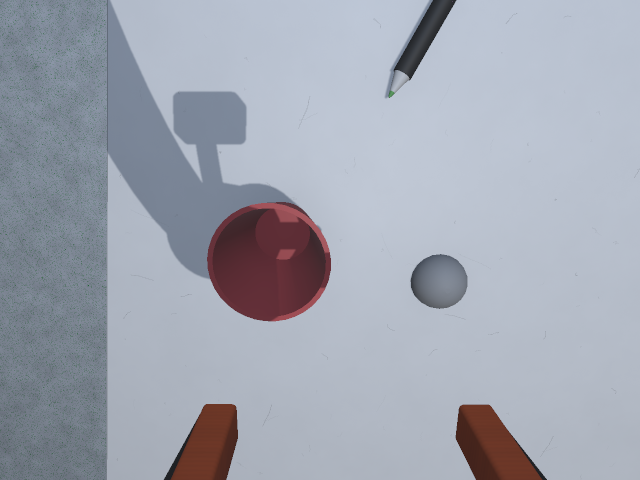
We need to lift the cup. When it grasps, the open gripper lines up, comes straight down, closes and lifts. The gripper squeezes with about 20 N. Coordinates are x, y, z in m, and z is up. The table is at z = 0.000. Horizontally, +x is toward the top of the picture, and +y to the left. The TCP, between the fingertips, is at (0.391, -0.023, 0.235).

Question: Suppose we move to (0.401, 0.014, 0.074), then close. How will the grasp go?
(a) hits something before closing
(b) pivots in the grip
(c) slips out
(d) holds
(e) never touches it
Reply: a

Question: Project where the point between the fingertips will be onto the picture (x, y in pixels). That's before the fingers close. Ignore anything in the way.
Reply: (278, 251)

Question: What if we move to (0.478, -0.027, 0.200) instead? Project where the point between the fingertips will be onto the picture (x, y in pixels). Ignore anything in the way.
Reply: (356, 128)

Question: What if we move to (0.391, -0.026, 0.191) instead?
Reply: (345, 345)

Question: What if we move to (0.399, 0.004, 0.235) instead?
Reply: (257, 399)

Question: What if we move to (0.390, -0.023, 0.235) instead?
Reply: (347, 426)

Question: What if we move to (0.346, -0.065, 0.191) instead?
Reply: (430, 436)

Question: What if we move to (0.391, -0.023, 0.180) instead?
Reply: (337, 333)

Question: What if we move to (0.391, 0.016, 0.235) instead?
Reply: (219, 422)

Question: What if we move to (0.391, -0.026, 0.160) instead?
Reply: (340, 312)
